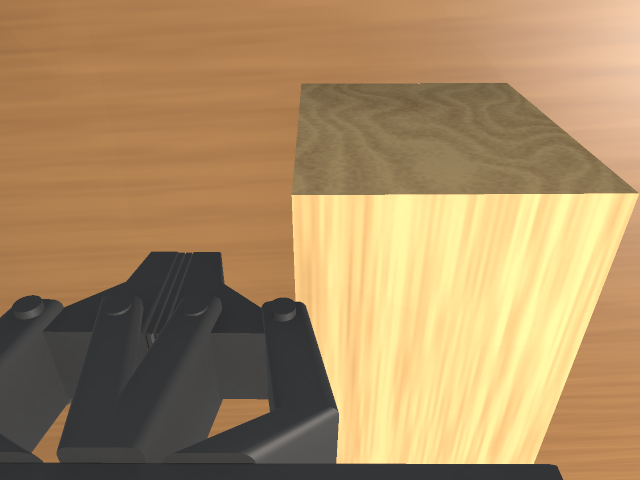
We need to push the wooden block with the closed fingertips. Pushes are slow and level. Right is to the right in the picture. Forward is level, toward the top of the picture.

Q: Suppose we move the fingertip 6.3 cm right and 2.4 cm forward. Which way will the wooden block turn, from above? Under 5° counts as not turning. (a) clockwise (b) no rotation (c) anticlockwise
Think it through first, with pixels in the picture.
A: The push goes from (190, 283) to (501, 184).
In the picture, it goes mostly right.
The center of mass is at (409, 270). Projected to the push's height, it's at (427, 337).
The push's line passes above the center of mass.
Pushing right, above the center of mass, turns it clockwise.
Answer: a
